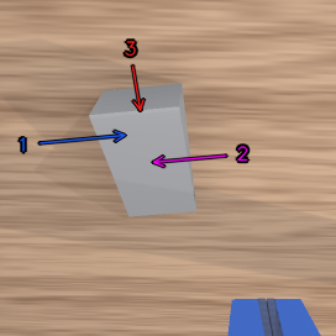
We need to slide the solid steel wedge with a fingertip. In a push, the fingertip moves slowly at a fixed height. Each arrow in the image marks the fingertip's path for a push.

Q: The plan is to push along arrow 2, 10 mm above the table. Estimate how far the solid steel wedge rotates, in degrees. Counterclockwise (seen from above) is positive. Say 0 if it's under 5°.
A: -27
